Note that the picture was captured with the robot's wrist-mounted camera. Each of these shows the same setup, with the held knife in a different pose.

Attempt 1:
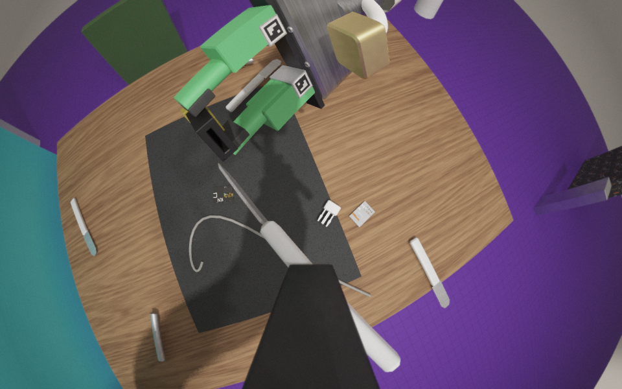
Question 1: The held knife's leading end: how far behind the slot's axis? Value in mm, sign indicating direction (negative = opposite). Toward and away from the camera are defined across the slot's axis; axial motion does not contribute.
8.9
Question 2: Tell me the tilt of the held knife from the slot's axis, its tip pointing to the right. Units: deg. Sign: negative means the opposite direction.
-2
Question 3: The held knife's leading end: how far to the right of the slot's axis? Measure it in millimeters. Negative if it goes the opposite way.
-7.1
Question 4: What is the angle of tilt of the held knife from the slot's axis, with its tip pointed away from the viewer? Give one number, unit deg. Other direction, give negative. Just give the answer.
-9
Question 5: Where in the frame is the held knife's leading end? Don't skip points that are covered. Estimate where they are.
(222, 167)
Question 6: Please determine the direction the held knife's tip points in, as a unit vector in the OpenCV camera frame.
[-0.64, -0.65, 0.41]

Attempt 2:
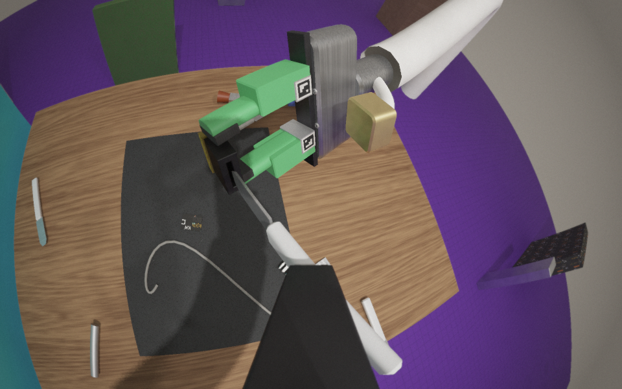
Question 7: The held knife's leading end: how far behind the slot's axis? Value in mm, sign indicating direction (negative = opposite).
0.0
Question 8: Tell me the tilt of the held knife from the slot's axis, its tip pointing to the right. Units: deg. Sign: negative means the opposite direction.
0
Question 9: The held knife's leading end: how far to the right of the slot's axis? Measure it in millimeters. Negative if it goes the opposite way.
0.0
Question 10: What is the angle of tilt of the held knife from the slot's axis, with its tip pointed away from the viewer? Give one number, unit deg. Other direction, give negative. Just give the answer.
0
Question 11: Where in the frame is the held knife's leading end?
(233, 176)
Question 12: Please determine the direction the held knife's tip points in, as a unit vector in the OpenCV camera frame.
[-0.60, -0.59, 0.54]

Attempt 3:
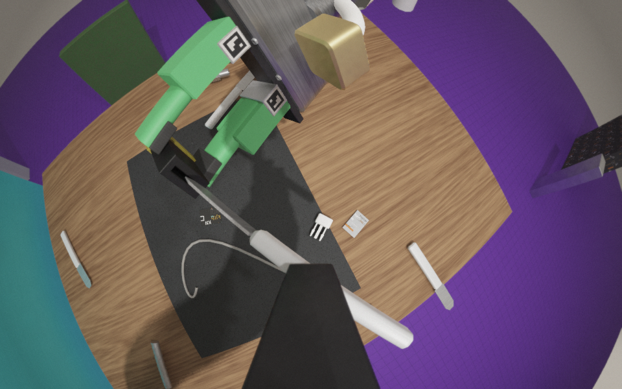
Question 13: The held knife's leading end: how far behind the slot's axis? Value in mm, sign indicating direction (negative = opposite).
0.3
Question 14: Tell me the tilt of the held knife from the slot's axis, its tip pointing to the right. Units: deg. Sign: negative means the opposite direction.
-13
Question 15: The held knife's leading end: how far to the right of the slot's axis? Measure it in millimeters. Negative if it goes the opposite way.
1.8
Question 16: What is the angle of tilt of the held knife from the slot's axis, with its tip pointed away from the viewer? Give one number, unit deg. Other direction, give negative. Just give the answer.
-16
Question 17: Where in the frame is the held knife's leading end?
(190, 179)
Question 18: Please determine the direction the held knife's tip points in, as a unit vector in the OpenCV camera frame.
[-0.81, -0.55, 0.21]

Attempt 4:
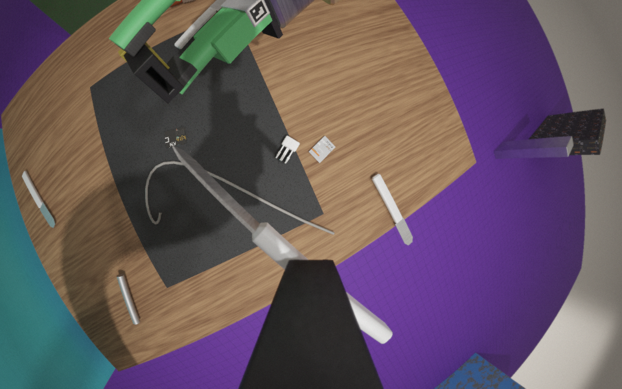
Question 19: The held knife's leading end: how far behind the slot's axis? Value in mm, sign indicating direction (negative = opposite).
8.9
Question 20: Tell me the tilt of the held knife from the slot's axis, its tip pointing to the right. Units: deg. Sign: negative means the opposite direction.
-6
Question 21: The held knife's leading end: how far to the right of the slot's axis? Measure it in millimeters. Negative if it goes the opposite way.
-12.2
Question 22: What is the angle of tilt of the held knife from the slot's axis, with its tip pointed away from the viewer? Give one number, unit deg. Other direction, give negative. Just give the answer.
-21
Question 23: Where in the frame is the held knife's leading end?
(177, 148)
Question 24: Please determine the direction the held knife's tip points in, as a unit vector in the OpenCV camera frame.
[-0.71, -0.69, -0.13]
